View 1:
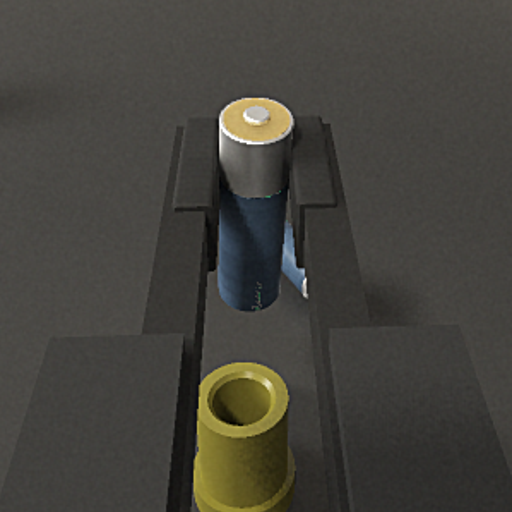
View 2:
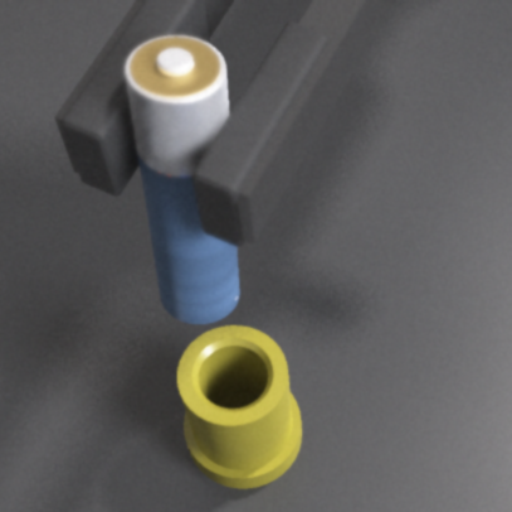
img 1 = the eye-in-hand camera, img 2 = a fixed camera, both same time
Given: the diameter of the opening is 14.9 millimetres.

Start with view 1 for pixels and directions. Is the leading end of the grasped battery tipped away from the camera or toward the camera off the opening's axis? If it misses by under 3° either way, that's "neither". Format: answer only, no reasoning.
Away
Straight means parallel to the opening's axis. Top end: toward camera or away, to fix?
away
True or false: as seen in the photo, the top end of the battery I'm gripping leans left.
False
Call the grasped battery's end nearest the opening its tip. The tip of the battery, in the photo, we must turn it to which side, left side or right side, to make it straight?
right
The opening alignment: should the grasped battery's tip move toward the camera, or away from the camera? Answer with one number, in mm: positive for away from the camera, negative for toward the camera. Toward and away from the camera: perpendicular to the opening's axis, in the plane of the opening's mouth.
-1.5
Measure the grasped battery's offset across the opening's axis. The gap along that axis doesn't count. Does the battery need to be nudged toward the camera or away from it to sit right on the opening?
Toward it
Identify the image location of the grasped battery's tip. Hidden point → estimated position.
x=249, y=287
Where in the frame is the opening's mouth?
x=241, y=397
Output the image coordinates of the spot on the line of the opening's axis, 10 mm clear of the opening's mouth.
x=240, y=368
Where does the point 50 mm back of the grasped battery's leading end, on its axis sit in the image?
x=256, y=118
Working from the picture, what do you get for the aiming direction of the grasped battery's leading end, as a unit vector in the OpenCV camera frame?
[-0.06, 0.79, 0.61]
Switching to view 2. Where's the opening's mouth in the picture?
x=232, y=374
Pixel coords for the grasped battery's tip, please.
x=200, y=294
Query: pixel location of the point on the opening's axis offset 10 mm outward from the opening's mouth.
x=228, y=353
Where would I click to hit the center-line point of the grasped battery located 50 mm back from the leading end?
x=175, y=66
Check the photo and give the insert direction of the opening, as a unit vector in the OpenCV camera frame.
[-0.03, 0.37, 0.93]
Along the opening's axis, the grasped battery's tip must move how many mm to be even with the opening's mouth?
34.2 mm
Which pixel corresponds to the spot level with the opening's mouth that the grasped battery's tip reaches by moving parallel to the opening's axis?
x=218, y=376
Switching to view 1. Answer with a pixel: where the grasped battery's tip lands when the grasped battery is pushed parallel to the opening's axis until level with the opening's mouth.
x=251, y=392
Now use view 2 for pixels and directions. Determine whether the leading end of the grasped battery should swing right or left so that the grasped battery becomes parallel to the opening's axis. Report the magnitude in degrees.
Right, 4°
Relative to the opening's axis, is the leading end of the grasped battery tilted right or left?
Left
